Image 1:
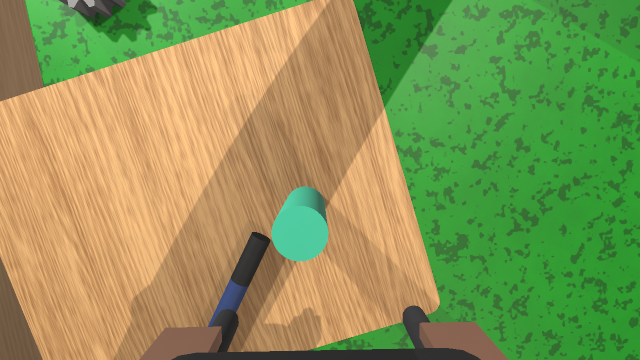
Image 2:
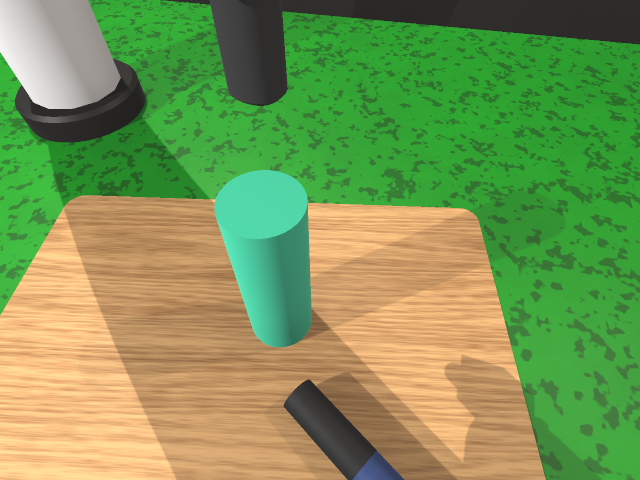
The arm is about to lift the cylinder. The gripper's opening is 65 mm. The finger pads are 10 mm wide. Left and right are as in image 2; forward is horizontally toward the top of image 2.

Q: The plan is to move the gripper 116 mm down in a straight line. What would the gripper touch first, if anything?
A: The cylinder
